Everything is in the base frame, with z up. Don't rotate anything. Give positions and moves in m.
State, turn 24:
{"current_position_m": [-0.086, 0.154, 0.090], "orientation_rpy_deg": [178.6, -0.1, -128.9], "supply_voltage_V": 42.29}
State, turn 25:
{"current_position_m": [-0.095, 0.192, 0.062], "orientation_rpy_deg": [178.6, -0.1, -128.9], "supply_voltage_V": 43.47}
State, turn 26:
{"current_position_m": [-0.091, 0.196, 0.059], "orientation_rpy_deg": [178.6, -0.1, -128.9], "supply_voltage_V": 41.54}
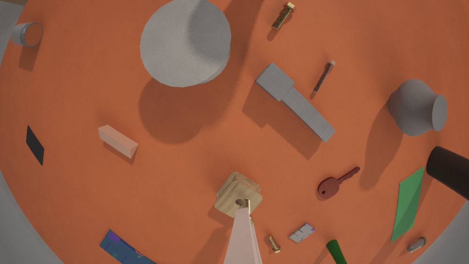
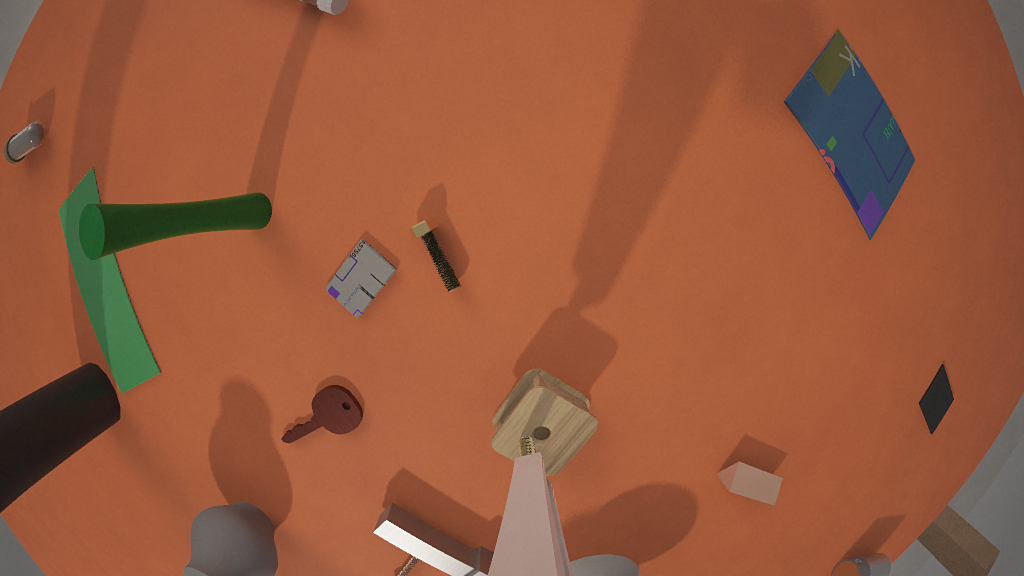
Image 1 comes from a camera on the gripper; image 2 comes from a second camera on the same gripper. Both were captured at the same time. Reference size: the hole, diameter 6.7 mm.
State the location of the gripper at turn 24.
[-0.086, 0.154, 0.090]

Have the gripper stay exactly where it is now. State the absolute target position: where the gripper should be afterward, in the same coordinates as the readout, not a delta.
[-0.091, 0.196, 0.059]
